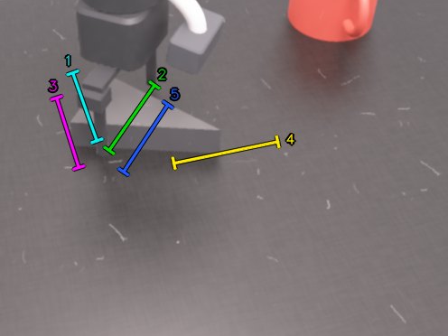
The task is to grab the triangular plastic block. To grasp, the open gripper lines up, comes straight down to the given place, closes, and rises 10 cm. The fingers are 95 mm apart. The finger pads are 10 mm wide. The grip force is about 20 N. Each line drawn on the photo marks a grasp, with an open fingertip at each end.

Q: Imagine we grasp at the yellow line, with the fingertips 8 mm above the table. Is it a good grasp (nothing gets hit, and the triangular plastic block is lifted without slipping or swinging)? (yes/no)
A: no
